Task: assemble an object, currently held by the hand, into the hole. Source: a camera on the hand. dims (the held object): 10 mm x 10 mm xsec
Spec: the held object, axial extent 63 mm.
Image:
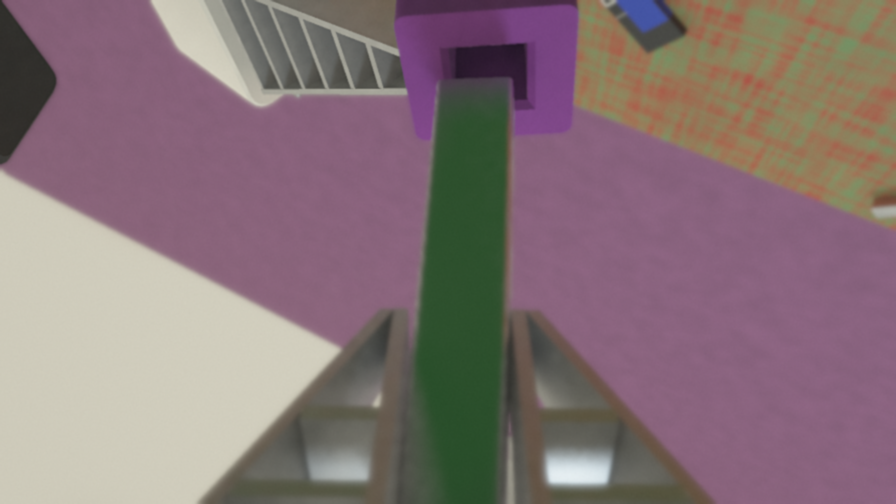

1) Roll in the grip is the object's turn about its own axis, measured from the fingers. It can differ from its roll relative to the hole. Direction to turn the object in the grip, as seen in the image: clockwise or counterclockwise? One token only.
clockwise
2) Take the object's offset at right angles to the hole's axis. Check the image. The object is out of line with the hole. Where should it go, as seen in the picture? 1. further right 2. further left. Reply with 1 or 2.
1
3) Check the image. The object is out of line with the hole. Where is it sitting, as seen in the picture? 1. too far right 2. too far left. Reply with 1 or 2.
2
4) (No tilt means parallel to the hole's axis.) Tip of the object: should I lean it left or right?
Left.
